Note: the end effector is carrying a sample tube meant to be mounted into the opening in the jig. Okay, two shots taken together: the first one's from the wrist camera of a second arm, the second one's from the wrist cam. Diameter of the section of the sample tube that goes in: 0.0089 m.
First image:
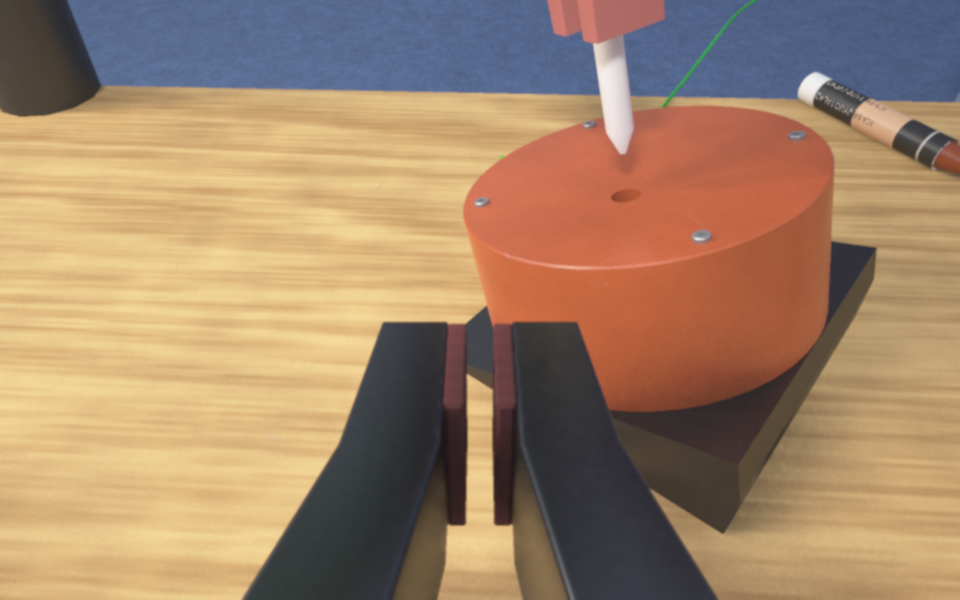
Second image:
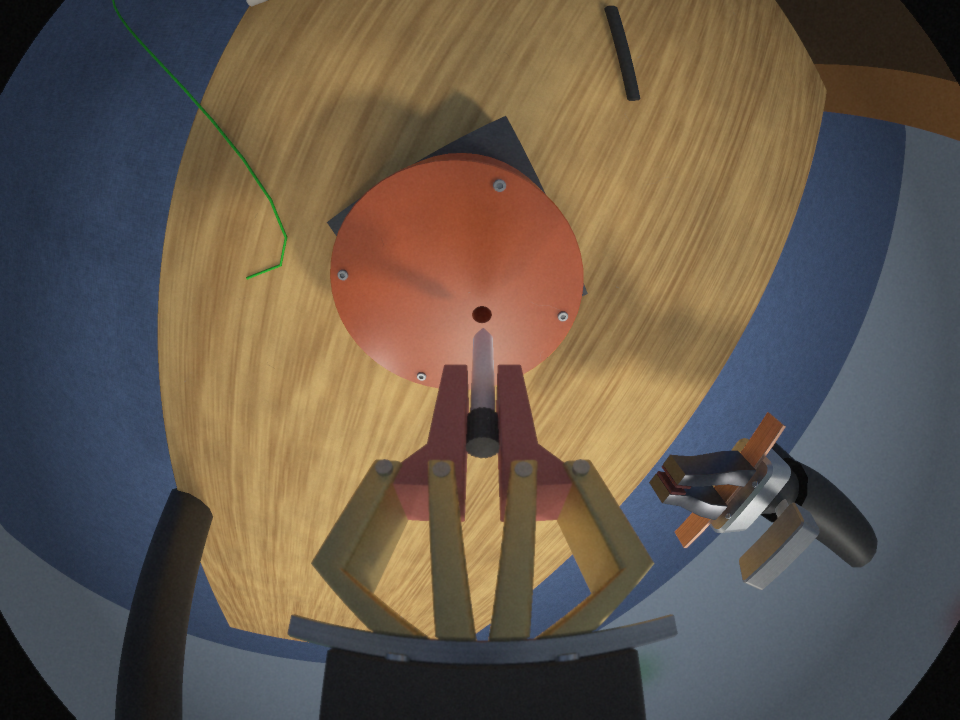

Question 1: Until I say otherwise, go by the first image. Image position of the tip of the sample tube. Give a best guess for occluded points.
[623, 152]

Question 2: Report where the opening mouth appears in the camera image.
[625, 195]

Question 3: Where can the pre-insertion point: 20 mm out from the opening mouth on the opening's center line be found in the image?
[618, 140]

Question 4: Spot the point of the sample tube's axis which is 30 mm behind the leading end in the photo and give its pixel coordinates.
[610, 61]

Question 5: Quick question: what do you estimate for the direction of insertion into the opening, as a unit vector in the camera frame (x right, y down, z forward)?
[0.23, 0.82, 0.53]

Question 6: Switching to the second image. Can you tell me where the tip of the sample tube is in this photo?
[483, 330]

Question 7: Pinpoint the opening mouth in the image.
[481, 314]

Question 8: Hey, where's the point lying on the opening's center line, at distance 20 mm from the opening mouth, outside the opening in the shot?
[481, 336]

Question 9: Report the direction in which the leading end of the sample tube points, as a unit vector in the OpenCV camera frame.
[0.00, -0.60, 0.80]

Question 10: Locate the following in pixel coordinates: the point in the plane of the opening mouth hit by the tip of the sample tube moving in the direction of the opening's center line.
[483, 313]

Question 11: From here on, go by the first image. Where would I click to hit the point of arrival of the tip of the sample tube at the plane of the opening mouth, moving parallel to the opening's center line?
[628, 195]

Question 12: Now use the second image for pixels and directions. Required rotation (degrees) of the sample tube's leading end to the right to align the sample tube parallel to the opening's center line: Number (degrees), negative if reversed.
0

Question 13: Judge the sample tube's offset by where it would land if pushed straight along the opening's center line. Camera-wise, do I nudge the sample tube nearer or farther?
farther

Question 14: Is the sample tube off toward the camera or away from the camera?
toward the camera
